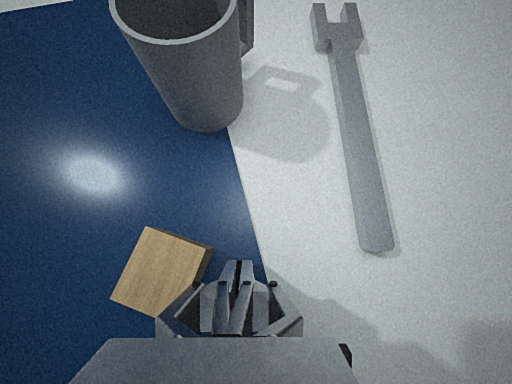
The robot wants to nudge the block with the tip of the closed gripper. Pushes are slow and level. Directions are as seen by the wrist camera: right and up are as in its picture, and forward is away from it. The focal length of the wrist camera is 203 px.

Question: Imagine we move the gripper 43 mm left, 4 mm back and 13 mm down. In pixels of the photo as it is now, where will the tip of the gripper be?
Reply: (182, 293)

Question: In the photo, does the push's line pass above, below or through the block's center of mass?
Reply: Below it

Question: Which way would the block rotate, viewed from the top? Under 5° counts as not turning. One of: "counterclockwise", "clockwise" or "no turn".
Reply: clockwise

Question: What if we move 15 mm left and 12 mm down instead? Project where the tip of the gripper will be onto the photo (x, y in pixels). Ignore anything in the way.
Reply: (220, 290)

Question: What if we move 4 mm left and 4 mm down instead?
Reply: (234, 280)

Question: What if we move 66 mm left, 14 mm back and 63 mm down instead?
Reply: (145, 371)

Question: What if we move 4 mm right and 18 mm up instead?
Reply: (245, 251)

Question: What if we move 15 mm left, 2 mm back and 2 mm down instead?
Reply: (220, 278)

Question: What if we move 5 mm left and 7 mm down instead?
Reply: (233, 284)
